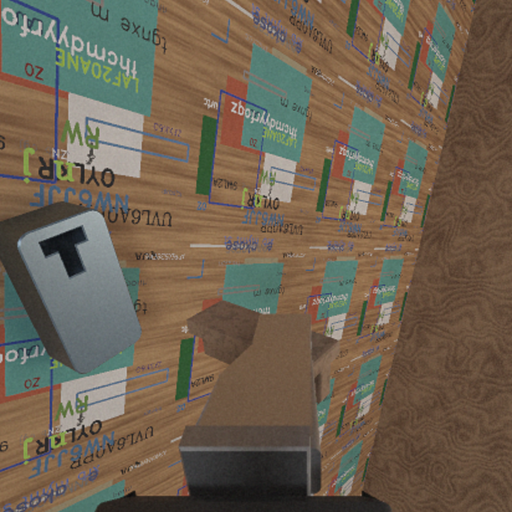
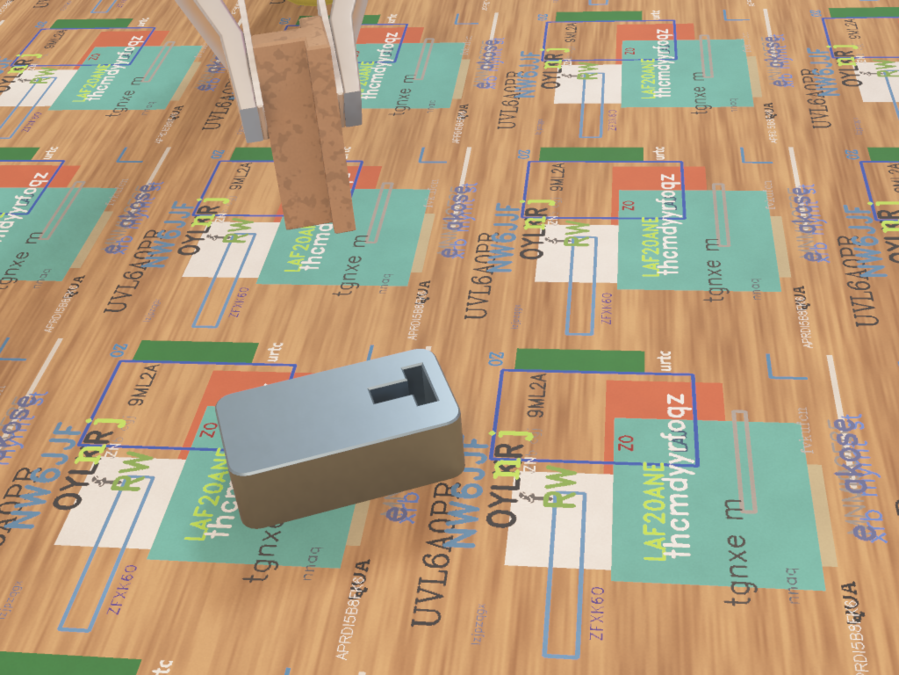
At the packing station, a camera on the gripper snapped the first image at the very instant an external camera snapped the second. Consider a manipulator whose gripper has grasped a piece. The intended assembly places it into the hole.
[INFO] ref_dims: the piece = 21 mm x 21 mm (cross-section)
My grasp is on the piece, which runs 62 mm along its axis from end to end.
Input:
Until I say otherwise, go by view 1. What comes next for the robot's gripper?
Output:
Turn the piece 5 degrees counterclockwise, as seen from its back end. Move the piece 9.7 mm up in the image and 19.0 mm towards the camera. Then push it straight in.
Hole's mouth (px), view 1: (70, 254)
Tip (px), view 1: (207, 329)
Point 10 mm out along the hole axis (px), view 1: (81, 259)
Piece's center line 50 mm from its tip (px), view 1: (299, 366)
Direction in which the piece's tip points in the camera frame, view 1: [-0.83, -0.28, 0.47]
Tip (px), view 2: (318, 219)
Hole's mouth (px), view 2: (400, 388)
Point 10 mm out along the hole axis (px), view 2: (398, 367)
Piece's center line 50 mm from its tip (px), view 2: (295, 73)
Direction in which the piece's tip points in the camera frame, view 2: [0.07, 0.78, 0.63]
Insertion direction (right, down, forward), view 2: [0.07, 0.78, 0.63]
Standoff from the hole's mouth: 82.3 mm
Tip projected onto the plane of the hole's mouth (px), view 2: (350, 413)
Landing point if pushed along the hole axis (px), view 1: (95, 285)
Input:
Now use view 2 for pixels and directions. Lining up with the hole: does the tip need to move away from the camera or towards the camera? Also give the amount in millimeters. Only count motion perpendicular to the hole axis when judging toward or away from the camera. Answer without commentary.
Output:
Away, 9.4 mm
